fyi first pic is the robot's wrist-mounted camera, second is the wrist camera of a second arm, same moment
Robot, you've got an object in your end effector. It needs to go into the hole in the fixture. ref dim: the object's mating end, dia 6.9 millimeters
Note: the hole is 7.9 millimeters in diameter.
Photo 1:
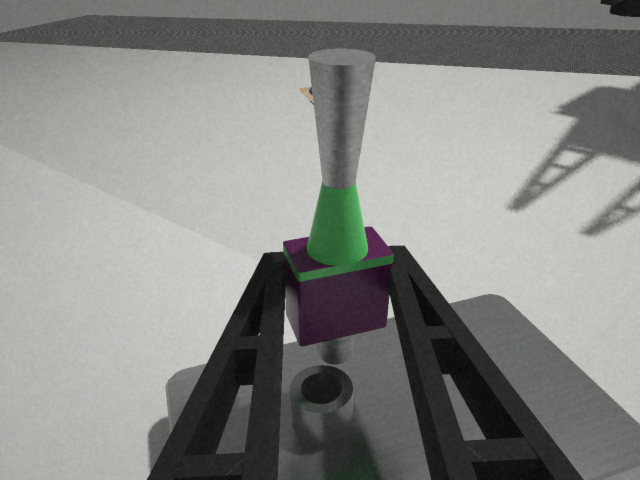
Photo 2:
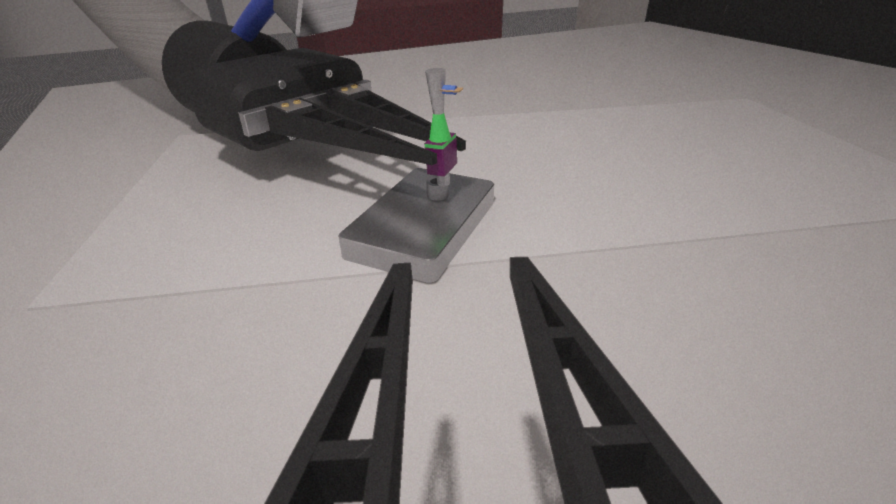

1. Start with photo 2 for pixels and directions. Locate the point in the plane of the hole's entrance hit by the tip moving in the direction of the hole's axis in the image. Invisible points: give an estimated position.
(443, 187)
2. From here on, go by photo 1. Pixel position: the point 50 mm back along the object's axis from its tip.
(340, 108)
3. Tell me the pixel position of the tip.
(334, 352)
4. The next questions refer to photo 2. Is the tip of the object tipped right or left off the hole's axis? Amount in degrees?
Right, 3 degrees
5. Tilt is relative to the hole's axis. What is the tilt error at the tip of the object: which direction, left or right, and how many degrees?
Right, 3°
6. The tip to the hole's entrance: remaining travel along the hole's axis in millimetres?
2 mm
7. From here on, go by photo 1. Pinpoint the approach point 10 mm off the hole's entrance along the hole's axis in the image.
(319, 348)
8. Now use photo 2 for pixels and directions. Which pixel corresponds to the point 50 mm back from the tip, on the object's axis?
(436, 87)
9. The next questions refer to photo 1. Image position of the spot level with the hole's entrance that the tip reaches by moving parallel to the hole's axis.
(335, 360)
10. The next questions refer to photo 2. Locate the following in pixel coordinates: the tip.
(443, 183)
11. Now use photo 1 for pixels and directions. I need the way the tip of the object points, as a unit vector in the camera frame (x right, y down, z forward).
[0.00, 0.84, 0.54]
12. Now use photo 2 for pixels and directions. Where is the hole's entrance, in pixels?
(437, 181)
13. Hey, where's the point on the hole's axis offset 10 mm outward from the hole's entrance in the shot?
(436, 164)
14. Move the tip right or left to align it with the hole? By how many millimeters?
Left, 3 mm
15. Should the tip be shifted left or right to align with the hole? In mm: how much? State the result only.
Left, 3 mm
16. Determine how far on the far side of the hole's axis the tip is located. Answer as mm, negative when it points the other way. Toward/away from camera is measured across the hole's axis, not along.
-7
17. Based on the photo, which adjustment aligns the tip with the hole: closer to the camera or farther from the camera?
Farther
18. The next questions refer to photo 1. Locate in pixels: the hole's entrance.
(321, 387)
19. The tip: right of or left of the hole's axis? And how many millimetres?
Right, 3 mm
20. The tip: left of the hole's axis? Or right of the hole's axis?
Right
